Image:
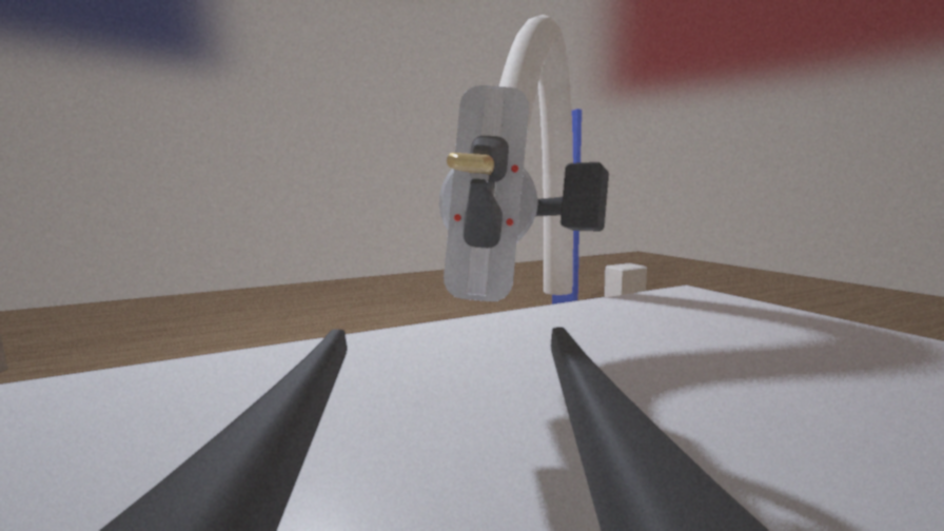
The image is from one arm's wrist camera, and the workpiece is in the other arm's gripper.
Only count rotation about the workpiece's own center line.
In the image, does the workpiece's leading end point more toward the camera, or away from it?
Toward
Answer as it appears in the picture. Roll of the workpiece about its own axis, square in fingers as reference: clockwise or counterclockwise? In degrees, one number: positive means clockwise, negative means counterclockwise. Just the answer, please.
-0.2
